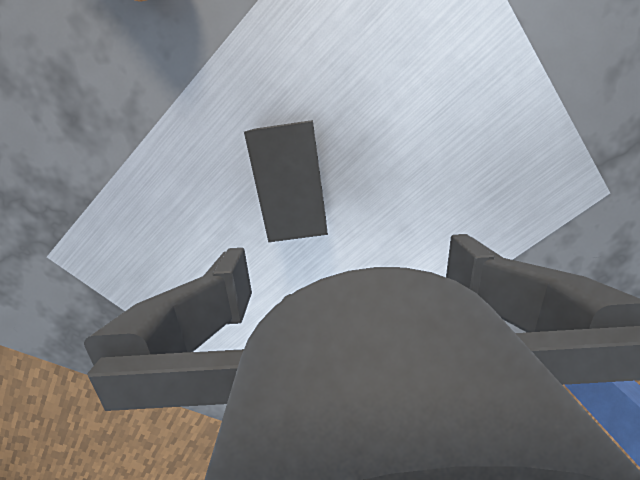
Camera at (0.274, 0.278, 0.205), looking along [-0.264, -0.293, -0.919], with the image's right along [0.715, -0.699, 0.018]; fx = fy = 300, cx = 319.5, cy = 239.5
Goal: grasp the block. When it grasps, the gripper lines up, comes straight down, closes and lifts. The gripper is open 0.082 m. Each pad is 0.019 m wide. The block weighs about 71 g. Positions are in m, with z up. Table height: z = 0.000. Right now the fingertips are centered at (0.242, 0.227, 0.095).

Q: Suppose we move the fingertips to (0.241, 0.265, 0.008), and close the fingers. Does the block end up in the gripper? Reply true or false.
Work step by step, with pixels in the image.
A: Open fingertips: (229, 169) and (356, 161)
Their height above the table: 0.008 m
Way in: clear.
The fingers overlap it by 0.023 m from their tips.
Width at the pads: 0.038 m
Once gripped, the pads press on it head-on.
Weight: about 71 g
Center of mass: (290, 181), 0.008 m horizontally from the middle of where it's gripped
The pads can hold that.
Answer: true

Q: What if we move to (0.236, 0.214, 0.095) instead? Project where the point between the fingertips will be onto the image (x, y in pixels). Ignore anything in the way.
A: (357, 293)

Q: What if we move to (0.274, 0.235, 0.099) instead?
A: (398, 201)

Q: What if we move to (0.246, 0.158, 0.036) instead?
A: (413, 285)

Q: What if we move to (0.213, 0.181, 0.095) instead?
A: (367, 362)

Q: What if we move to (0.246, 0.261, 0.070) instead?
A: (298, 187)

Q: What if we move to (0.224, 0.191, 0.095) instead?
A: (371, 338)

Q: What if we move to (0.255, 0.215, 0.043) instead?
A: (368, 221)

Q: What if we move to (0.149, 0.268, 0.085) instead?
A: (146, 322)
